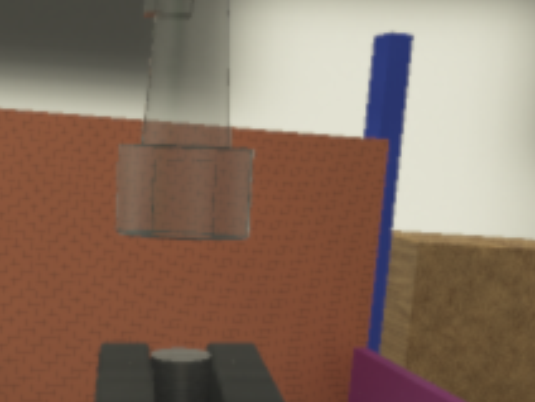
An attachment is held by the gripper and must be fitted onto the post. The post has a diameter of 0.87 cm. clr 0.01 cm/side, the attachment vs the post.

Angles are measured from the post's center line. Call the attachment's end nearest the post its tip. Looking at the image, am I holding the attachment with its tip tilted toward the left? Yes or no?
Yes

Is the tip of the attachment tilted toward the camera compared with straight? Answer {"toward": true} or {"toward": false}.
{"toward": true}
